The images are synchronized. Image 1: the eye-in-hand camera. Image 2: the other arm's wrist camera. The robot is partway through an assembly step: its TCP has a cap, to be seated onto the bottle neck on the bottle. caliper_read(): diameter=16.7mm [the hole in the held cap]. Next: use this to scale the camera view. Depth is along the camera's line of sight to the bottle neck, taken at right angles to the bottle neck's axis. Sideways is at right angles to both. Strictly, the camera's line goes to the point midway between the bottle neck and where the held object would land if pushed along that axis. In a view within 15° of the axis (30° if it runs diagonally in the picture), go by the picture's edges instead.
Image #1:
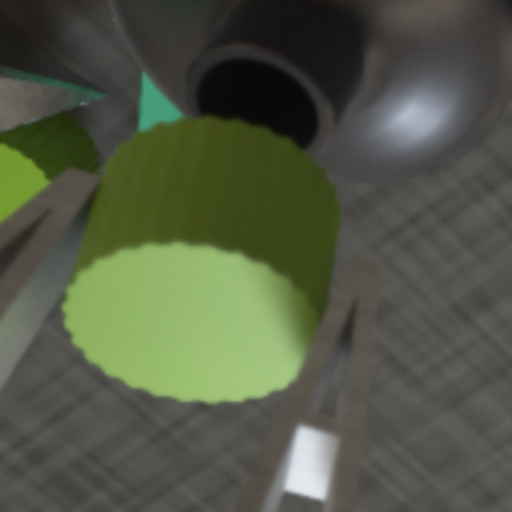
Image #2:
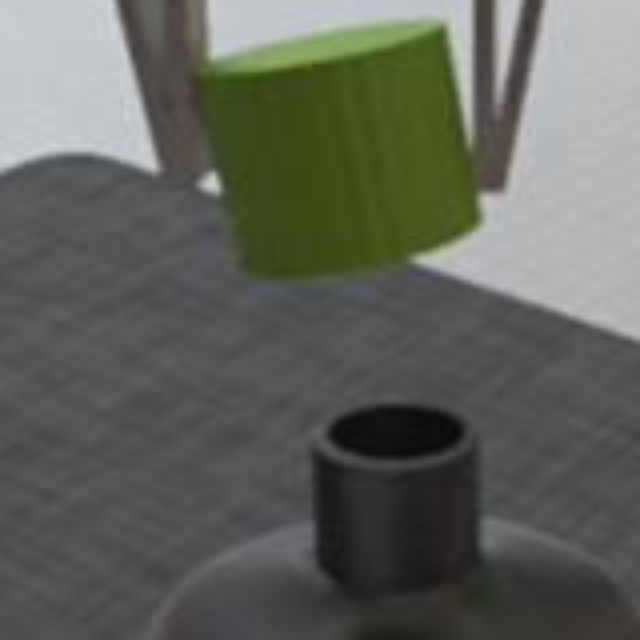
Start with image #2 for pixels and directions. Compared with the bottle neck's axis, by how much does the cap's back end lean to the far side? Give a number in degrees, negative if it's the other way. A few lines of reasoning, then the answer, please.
If it were straight, the cap would be seen about 72° from end-on
It's seen about 77° from end-on
Its back end leans 77 - 72 = 5° to the far side, so its leading end points to the near side
Answer: 5
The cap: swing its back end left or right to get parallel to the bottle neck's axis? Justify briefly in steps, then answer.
Leading end at [361, 241]
10 mm back along its center line: [337, 129]
If it were straight, that would be at [358, 129]
The difference has a component of 21.2 px left
At about 11.78 px/mm, that's 21.2 / 11.78 = 1.8 mm
Its back end leans asin(1.8 / 10) = 10° that way, so its leading end points right
Answer: right
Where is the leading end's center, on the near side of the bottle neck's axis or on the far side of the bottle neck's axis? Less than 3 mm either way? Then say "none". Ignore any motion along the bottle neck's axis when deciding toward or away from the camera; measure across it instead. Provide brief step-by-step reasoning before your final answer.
Image #2: leading end at [361, 241], bottle neck at [396, 431]
Image #1: leading end at [225, 201], bottle neck at [258, 109]
Let g be the gap along the axis, d the offset away from image #2's camera, and s the offset to the right in image #2
s ≈ -2.9 mm
In image #2 it looks 16.6 mm out along the axis: 0.91 g + 0.41 d = 16.6
In image #1 it looks 9.5 mm out along the axis: 0.62 g + 0.73 d + 0.28 s = 9.5
Solving: g = 19.2 mm, d = -2.2 mm
Answer: none
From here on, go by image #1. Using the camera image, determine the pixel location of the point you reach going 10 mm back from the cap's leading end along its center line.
[208, 271]
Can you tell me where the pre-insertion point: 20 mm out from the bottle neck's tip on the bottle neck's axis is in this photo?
[191, 214]
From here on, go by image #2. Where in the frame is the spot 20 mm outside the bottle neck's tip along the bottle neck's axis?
[393, 225]
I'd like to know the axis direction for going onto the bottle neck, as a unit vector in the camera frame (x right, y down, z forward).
[-0.02, 0.93, 0.37]
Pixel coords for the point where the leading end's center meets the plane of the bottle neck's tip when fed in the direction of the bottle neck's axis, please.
[365, 441]
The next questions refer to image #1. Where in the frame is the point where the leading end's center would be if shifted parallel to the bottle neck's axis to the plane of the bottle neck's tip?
[286, 100]
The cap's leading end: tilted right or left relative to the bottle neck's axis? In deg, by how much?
12 deg left
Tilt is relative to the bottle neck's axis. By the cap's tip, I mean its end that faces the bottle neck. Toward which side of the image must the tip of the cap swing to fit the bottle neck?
Right
